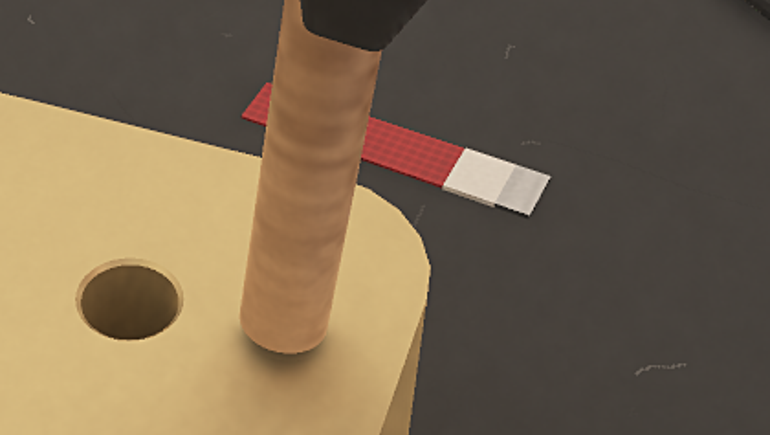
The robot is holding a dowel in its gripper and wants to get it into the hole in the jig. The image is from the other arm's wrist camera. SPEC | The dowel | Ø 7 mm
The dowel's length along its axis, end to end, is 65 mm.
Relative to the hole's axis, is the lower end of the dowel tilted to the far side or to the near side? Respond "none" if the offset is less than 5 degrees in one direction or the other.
none

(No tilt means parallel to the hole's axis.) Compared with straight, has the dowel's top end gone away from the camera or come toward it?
Away

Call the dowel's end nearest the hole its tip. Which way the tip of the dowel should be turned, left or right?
It should be turned to the right.

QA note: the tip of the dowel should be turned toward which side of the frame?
Right

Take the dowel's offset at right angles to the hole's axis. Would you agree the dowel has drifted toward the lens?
Yes

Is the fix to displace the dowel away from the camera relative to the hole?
Yes
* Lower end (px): (283, 320)
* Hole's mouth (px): (129, 298)
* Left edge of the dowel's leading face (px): (239, 317)
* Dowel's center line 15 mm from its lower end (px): (306, 180)
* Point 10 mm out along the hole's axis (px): (124, 215)

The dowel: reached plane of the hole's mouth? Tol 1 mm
Yes
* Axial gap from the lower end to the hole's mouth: 1.0 mm
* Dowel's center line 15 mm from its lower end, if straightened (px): (289, 188)
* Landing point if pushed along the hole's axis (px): (282, 328)
